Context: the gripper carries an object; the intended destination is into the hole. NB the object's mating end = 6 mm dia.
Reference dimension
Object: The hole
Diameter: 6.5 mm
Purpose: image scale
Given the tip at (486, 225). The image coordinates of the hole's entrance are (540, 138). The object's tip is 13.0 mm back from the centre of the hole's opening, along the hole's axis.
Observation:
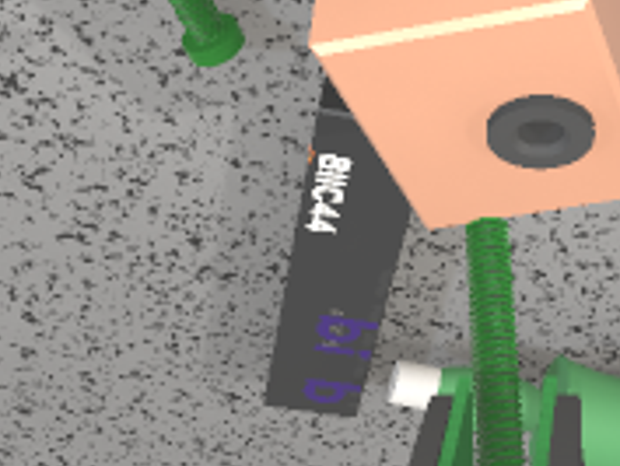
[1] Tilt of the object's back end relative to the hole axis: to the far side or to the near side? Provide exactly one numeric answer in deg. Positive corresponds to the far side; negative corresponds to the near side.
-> 7

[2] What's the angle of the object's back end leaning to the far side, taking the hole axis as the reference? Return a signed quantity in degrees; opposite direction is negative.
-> 7

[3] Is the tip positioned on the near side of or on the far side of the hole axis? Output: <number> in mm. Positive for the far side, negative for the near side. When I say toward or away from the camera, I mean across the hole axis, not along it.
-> 1.7

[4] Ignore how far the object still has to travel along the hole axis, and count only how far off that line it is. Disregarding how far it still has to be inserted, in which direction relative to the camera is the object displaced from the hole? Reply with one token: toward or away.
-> away

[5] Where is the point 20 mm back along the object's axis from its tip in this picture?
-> (495, 372)

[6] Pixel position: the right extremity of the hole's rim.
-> (564, 138)

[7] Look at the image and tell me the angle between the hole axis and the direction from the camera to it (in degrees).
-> 55

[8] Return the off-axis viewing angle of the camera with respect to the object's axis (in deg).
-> 65

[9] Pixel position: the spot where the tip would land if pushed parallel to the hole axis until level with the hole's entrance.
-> (489, 145)
